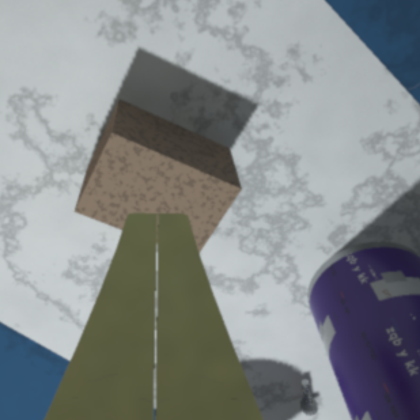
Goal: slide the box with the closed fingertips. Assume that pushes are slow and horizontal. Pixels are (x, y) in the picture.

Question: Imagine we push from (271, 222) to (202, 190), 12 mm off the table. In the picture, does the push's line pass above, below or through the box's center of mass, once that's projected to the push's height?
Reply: Through it

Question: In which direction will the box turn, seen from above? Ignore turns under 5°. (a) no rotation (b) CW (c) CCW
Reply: a
